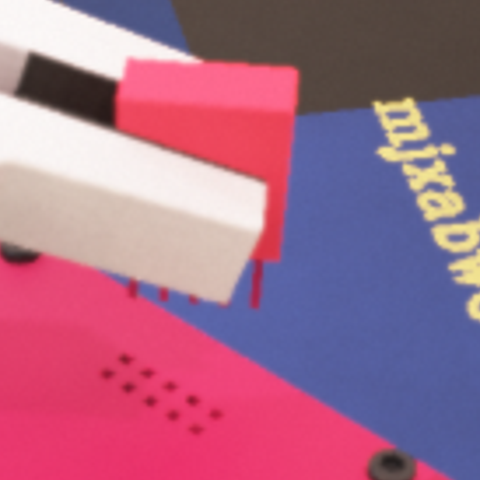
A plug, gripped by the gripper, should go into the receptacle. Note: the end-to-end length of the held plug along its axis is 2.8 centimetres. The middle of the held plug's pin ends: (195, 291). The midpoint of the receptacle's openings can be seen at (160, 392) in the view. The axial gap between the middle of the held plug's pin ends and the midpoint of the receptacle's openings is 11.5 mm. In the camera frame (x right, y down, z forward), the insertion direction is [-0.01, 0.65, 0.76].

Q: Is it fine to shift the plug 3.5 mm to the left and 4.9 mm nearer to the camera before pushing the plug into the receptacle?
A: Not yet. Turn the plug 36 deg clockwise, as seen from its top. Then make that move, and push it straight in.
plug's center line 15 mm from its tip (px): (202, 183)
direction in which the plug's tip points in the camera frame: [-0.02, 0.66, 0.75]
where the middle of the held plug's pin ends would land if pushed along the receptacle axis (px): (191, 366)
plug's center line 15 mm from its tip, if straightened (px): (200, 185)
